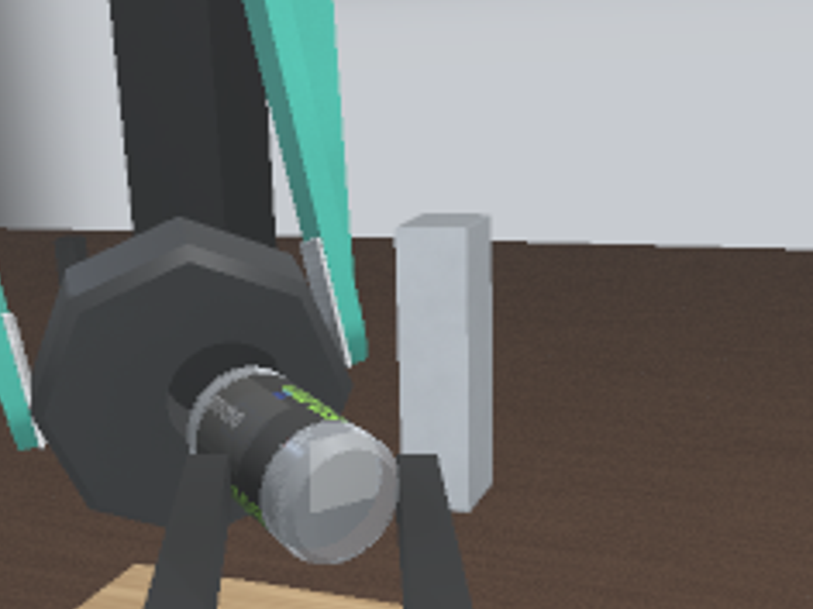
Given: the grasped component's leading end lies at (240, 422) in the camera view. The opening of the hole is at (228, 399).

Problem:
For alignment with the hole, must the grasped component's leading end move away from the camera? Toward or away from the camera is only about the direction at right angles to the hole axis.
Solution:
Yes
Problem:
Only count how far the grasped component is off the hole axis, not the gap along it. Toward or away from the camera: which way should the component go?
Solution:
Away from the camera
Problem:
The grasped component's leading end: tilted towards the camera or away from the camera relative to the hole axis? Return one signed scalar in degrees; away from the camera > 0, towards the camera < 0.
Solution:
0
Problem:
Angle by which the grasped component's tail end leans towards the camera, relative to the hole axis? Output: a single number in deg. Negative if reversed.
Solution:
0
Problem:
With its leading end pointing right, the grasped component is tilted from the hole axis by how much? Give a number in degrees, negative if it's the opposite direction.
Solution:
-18
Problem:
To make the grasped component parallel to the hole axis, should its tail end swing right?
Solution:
No
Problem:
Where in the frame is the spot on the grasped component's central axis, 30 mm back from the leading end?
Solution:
(316, 481)
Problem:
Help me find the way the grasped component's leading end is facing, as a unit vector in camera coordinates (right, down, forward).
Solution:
[-0.49, -0.34, 0.80]
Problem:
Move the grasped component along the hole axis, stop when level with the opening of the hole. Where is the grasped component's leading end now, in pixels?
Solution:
(228, 385)
